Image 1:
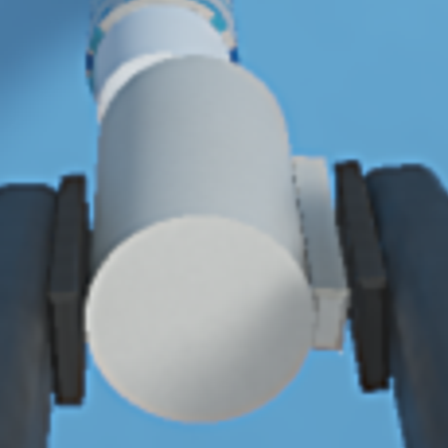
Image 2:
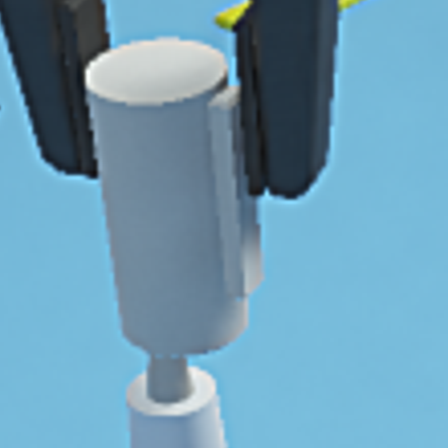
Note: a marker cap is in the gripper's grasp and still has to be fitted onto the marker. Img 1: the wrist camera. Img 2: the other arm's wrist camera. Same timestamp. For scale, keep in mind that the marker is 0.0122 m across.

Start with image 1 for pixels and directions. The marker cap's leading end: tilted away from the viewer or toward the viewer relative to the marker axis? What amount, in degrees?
0°
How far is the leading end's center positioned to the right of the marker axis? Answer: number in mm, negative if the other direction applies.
2.5
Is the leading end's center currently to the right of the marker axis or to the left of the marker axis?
Right
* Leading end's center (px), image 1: (192, 142)
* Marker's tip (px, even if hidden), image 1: (162, 146)
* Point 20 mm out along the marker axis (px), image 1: (162, 256)
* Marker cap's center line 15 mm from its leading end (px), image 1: (196, 223)
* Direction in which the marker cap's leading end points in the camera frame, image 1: [0.01, -0.27, 0.96]
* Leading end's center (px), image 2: (185, 323)
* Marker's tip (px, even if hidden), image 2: (164, 339)
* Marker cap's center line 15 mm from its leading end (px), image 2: (171, 203)
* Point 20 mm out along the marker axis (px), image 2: (143, 179)
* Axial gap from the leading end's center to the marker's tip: 1.9 mm
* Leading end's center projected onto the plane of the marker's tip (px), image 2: (186, 337)
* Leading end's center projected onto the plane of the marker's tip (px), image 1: (192, 133)
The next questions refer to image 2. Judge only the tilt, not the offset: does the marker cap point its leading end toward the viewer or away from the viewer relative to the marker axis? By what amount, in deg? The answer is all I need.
0°
